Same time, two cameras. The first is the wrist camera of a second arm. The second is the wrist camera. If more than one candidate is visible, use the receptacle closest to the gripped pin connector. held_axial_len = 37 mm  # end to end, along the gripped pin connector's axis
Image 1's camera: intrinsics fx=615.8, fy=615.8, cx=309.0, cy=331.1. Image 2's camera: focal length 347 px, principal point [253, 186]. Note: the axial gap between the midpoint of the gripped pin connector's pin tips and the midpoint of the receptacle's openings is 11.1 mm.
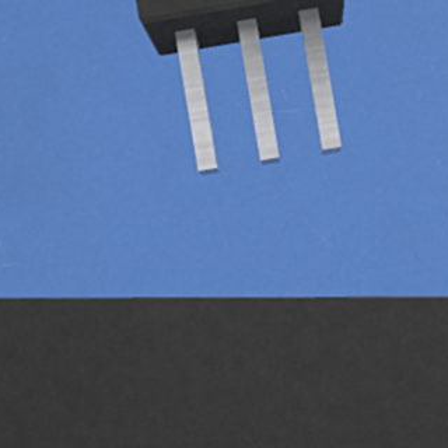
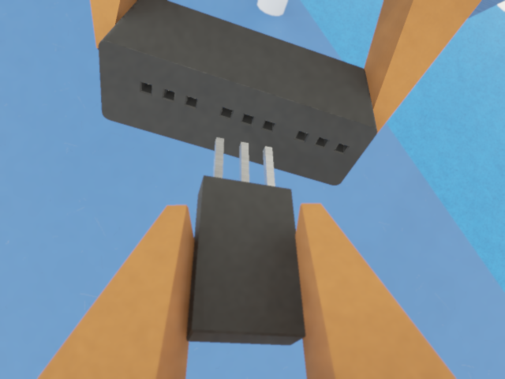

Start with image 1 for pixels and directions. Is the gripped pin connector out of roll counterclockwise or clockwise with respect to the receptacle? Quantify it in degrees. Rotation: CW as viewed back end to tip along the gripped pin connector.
0°
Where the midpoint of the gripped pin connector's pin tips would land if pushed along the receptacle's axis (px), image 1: [271, 297]
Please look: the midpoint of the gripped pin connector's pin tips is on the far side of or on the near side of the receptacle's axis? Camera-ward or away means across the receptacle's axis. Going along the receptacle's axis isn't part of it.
Near side
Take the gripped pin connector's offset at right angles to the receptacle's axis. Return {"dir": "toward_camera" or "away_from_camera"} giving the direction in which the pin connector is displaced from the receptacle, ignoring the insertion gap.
{"dir": "toward_camera"}
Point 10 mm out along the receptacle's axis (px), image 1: [272, 180]
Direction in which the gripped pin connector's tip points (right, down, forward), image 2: [-0.02, -0.81, 0.58]
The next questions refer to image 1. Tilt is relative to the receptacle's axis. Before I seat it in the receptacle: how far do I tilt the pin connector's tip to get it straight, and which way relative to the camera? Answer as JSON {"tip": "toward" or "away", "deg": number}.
{"tip": "away", "deg": 5}
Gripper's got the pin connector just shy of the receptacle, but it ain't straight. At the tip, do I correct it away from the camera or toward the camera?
Away
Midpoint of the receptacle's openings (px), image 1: [273, 297]
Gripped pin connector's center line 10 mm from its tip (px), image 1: [250, 41]
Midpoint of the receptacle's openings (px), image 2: [247, 120]
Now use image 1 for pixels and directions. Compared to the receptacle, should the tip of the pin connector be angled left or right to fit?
Left.
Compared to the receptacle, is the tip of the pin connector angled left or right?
Right.
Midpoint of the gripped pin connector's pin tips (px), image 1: [270, 161]
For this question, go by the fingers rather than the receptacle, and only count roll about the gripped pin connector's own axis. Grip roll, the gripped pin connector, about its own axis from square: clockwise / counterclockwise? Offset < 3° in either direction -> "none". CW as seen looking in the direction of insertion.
Clockwise
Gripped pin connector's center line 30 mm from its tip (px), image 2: [245, 289]
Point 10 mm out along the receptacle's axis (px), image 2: [241, 148]
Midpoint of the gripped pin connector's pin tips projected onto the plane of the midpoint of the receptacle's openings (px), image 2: [250, 112]
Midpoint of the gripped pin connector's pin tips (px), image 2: [243, 145]
